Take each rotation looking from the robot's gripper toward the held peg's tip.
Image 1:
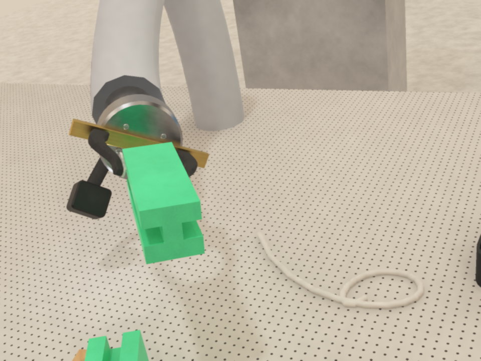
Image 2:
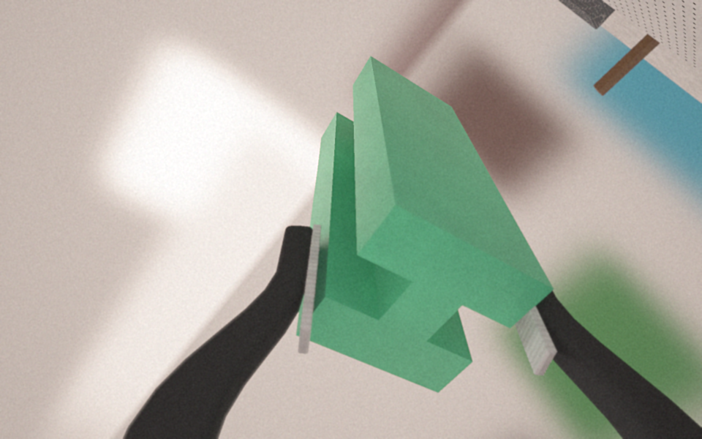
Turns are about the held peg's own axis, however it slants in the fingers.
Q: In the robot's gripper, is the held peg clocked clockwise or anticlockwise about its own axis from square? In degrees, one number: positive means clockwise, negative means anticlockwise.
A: 24
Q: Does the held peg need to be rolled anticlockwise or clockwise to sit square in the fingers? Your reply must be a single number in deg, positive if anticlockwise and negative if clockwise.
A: 24
